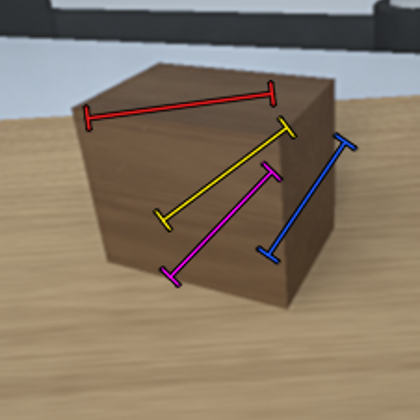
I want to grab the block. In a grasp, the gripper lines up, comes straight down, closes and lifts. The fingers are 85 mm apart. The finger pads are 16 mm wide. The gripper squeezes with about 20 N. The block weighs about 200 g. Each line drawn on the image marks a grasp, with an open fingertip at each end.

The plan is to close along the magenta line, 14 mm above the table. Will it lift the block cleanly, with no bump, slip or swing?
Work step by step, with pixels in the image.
Open fingertips: (170, 276) and (271, 171)
Way in: clear.
The fingers overlap it by 56 mm from their tips.
Width at the pads: 56 mm
Once gripped, the pads press on it head-on.
Weight: about 200 g
Center of mass: (216, 173), 3 mm horizontally from the middle of where it's gripped
The pads can hold that.
Answer: Yes
